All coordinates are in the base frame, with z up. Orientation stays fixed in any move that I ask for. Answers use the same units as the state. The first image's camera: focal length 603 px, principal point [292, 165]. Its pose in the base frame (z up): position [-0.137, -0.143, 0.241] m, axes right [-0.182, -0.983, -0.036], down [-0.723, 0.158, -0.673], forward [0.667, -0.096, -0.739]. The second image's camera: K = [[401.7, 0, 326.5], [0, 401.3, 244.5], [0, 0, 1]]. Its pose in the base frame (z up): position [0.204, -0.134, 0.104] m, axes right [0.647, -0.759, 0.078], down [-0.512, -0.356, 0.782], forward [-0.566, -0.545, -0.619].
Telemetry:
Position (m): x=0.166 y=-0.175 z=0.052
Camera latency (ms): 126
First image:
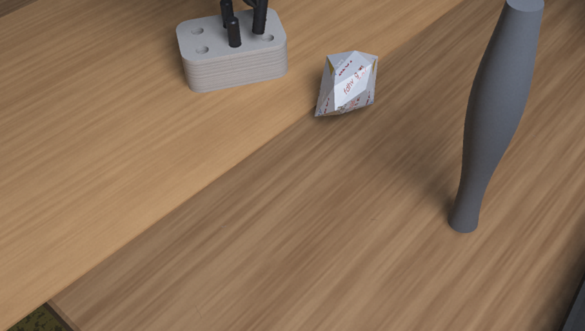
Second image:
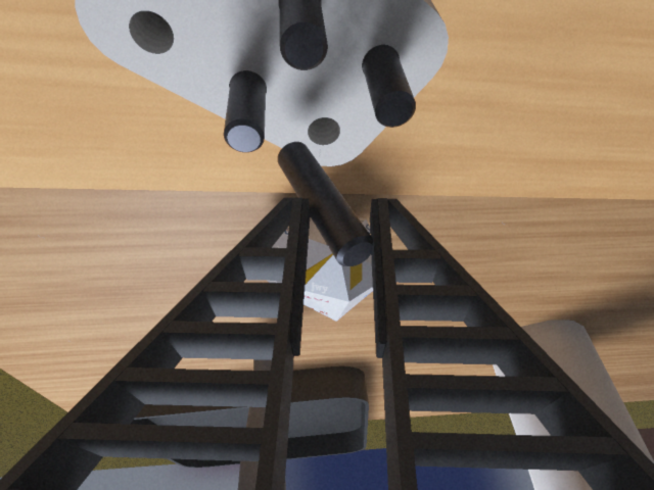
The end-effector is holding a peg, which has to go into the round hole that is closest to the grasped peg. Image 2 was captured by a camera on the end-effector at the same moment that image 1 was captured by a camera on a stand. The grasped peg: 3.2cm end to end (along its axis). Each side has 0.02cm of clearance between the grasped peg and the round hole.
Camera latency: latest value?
126 ms
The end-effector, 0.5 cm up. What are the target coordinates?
x=0.166 y=-0.175 z=0.057
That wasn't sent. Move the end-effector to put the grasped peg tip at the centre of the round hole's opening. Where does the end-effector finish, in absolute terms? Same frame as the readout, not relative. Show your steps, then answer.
Now at x=0.166 y=-0.175 z=0.052
Move by x=0.005 y=-0.006 z=-0.008
x: 0.166 + 0.005 = 0.171
y: -0.175 - 0.006 = -0.181
z: 0.052 - 0.008 = 0.044
Answer: x=0.171 y=-0.181 z=0.044
